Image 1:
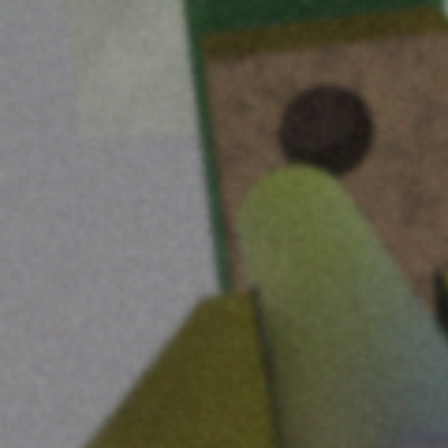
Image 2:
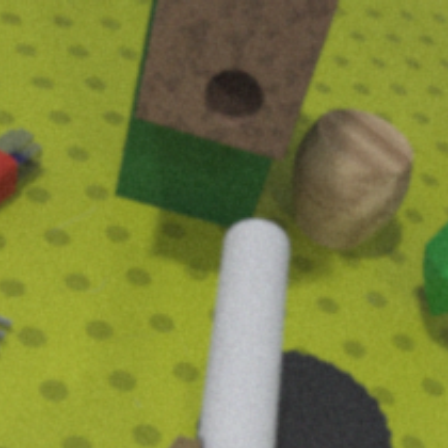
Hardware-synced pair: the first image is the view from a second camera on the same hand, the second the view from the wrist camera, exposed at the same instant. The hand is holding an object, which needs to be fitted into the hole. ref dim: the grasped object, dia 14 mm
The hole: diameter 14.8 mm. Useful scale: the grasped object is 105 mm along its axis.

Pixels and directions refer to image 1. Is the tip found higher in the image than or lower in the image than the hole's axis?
lower
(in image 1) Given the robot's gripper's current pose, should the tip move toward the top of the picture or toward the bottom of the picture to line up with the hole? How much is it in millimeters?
2.0 mm up
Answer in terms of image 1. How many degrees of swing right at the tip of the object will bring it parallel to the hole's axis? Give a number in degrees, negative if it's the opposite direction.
0
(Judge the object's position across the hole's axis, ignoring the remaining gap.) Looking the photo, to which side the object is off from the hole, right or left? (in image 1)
Left
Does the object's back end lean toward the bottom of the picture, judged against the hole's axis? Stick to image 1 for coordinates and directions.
no
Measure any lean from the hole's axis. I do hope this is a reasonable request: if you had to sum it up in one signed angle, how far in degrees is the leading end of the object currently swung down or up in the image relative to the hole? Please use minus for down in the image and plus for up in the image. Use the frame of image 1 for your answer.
-3°
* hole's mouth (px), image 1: (326, 131)
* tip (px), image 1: (296, 225)
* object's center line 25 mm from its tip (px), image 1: (314, 266)
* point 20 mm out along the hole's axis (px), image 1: (340, 154)
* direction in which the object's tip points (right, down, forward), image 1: [-0.03, -0.22, 0.98]
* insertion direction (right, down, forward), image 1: [-0.03, -0.26, 0.96]
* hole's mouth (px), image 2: (233, 98)
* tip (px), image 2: (256, 246)
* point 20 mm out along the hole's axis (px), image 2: (227, 143)
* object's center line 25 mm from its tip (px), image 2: (248, 330)
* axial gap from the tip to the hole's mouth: 56.1 mm
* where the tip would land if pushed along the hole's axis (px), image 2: (268, 105)
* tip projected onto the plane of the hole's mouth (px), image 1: (269, 145)
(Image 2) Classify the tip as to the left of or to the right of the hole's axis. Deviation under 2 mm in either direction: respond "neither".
right
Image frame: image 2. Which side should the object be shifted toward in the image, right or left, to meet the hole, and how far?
Left, 8.9 mm
